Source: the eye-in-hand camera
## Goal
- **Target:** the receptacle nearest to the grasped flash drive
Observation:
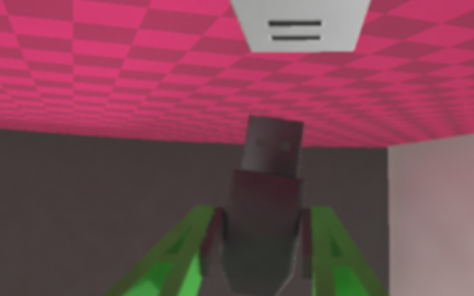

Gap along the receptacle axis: 21.7 mm
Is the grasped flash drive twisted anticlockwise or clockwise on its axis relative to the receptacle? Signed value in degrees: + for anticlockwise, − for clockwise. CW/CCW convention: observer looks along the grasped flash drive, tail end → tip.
-1
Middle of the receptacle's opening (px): [294, 23]
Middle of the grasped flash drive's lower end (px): [277, 119]
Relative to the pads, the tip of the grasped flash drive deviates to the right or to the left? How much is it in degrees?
8° right
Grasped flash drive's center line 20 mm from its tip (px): [264, 211]
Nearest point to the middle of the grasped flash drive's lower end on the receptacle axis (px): [295, 119]
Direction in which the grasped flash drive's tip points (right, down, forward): [0.13, -0.97, 0.22]
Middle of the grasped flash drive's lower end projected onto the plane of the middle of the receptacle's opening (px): [277, 22]
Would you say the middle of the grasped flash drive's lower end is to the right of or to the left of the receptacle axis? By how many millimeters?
3.9 mm left
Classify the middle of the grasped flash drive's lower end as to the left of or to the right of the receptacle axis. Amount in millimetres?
3.9 mm left
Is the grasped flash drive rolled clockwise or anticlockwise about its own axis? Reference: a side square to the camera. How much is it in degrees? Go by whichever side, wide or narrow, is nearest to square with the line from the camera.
4° anticlockwise
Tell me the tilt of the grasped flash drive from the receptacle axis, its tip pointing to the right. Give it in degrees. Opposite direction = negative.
8
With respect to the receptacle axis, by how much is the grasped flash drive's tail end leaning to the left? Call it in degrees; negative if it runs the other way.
8
